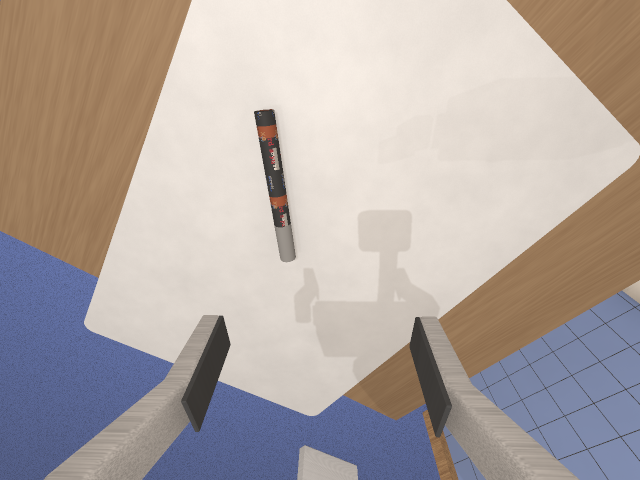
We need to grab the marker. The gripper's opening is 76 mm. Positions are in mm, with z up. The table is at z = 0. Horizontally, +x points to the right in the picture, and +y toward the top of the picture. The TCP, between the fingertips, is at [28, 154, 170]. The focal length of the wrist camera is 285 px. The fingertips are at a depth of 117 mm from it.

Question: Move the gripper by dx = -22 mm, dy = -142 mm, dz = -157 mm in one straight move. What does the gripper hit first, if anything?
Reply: Nothing

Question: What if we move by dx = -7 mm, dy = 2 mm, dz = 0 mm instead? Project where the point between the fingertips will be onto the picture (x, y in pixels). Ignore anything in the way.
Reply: [301, 327]

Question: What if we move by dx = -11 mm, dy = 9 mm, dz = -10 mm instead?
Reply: [292, 297]

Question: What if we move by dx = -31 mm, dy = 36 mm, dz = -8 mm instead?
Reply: [235, 244]

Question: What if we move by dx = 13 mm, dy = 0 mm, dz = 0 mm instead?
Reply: [349, 331]

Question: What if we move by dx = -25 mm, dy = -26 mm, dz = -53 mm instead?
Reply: [281, 292]

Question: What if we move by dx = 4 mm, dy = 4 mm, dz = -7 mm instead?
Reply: [329, 311]

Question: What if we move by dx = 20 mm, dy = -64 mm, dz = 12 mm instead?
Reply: [359, 443]

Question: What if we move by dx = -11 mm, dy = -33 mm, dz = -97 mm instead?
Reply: [308, 261]
